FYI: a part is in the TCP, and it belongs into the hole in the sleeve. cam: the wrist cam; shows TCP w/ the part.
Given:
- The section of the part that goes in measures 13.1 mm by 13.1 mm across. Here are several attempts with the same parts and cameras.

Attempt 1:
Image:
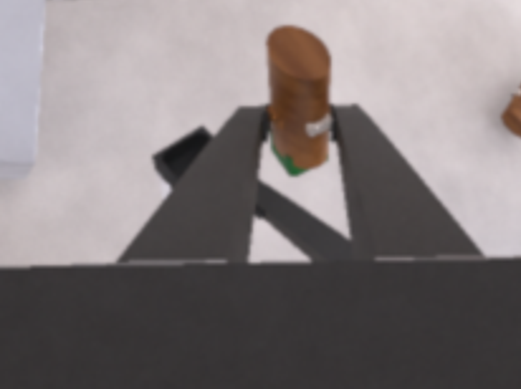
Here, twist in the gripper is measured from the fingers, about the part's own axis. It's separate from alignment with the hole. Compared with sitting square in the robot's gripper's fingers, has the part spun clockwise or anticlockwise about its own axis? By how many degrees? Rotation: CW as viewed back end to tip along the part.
Anticlockwise, 30°

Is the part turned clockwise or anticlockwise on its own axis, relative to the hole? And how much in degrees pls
Clockwise, 10°

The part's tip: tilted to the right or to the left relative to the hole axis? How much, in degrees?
0°

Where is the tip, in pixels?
[299, 154]

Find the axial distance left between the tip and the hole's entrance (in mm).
0.2 mm

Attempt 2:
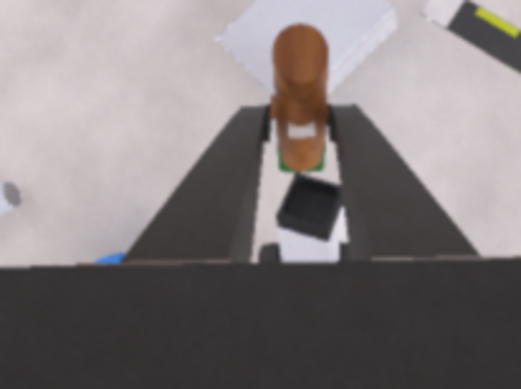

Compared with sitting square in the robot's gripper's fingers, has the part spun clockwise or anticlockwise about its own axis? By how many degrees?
0°

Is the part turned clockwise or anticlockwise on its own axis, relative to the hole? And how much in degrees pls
Anticlockwise, 21°

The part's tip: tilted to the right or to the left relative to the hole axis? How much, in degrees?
Left, 3°

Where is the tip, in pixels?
[301, 154]

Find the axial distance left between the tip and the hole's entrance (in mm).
30.2 mm
